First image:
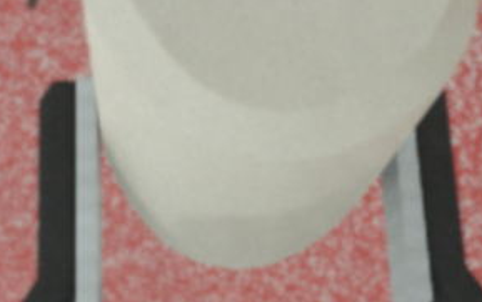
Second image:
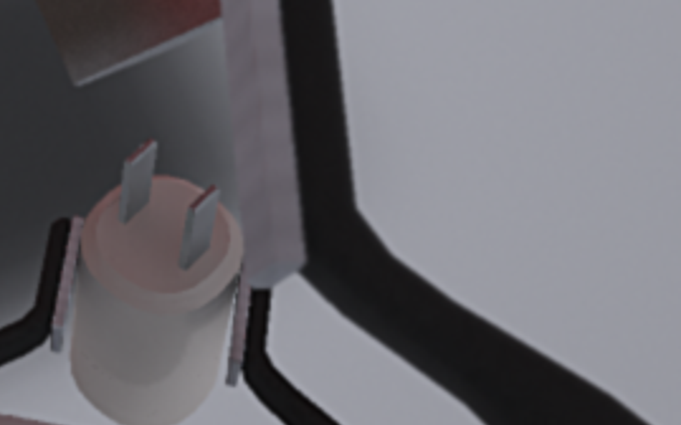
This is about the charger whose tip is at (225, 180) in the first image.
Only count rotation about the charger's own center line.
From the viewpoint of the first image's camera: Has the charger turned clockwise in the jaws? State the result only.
No

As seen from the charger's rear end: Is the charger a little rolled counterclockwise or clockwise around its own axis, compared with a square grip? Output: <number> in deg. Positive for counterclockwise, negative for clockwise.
32

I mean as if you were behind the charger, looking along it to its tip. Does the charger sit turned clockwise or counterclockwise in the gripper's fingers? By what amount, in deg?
Counterclockwise, 32°

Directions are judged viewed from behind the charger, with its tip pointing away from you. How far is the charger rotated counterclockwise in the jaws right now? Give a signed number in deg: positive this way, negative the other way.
32

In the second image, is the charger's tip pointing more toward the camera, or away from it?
Toward
